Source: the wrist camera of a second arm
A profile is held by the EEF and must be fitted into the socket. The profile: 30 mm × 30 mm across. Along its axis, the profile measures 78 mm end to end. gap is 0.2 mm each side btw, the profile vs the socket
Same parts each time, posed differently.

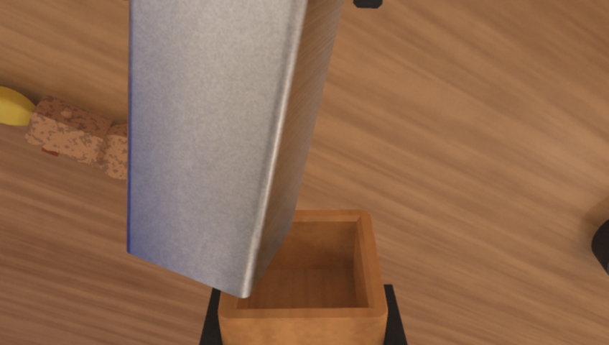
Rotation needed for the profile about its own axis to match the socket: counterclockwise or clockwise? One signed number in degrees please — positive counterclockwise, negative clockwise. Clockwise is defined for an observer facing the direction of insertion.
+19

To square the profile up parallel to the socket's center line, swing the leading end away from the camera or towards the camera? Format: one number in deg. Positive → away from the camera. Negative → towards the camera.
+1

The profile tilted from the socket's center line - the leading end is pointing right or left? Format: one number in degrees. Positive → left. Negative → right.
+12

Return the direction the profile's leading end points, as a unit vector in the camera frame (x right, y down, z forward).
[-0.19, 0.83, 0.53]

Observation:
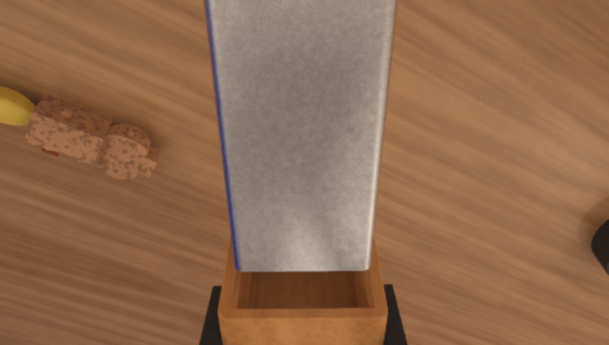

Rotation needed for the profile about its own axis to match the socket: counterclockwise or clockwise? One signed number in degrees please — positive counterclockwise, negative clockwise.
0

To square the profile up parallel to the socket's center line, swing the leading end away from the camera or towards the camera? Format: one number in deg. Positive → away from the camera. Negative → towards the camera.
0

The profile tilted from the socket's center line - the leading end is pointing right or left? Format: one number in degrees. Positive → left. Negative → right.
0

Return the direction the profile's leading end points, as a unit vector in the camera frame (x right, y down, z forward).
[0.00, 0.82, 0.57]

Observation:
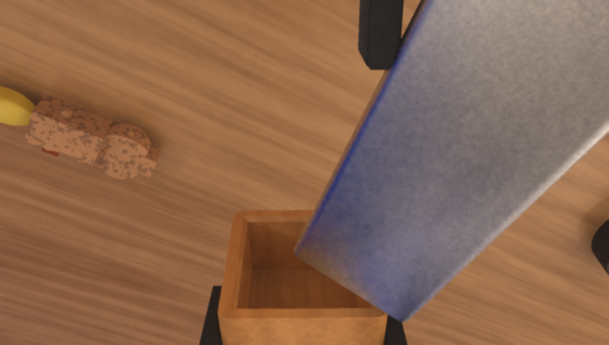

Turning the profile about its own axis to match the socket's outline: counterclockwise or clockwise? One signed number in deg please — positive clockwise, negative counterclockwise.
-26

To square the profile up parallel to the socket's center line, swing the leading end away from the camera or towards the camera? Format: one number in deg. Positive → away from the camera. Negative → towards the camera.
-14

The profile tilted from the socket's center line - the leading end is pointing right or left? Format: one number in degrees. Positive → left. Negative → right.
+17

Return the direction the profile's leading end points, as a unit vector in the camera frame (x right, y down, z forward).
[-0.27, 0.62, 0.74]
